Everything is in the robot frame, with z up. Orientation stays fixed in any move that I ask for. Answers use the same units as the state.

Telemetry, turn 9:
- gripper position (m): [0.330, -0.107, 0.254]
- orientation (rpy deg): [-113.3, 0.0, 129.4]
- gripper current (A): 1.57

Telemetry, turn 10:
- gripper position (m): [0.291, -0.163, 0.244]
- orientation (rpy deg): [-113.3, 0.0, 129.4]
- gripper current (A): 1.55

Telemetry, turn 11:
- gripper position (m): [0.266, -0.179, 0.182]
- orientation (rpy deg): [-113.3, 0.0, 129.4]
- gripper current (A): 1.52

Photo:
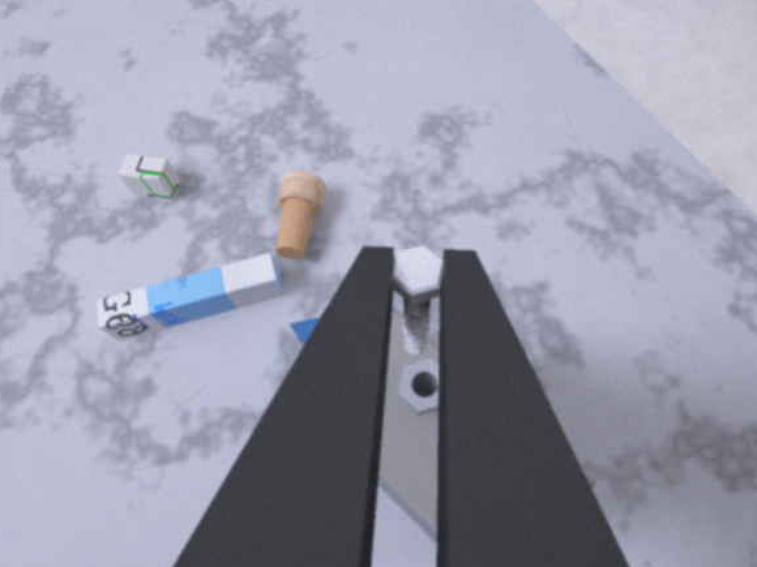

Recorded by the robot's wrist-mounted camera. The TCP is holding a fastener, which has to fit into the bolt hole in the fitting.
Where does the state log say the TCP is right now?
[0.266, -0.179, 0.182]

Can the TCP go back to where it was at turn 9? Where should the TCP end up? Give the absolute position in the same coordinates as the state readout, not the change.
[0.330, -0.107, 0.254]

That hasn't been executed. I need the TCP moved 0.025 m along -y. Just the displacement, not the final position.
[0.000, -0.025, 0.000]
